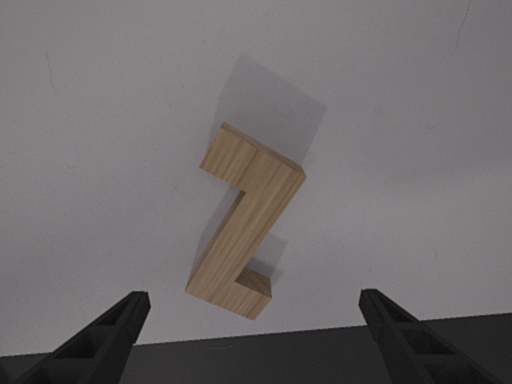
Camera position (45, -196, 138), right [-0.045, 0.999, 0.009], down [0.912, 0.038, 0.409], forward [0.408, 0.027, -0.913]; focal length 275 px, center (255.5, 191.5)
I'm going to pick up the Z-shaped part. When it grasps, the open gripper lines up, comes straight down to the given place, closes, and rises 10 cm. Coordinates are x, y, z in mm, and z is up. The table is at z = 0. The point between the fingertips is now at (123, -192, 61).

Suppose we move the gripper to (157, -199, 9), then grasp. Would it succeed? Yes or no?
Yes

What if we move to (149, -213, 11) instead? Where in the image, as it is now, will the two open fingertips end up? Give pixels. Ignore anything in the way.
(148, 265) and (284, 263)

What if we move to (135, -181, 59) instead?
(184, 319) and (380, 317)

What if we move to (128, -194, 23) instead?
(173, 247) and (327, 246)

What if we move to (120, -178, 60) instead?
(188, 291) and (397, 289)

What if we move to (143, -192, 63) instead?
(153, 341) and (351, 339)
